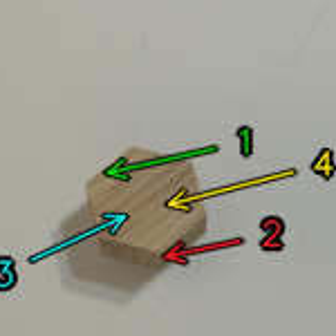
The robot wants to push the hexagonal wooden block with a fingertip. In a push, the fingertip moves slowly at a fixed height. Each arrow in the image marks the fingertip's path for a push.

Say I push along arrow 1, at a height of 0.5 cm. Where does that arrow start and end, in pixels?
From (215, 148) to (107, 172)

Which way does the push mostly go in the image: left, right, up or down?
left

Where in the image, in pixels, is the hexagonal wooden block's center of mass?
(146, 208)

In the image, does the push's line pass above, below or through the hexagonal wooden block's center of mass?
Above it

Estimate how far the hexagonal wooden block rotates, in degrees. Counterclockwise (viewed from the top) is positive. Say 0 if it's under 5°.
53
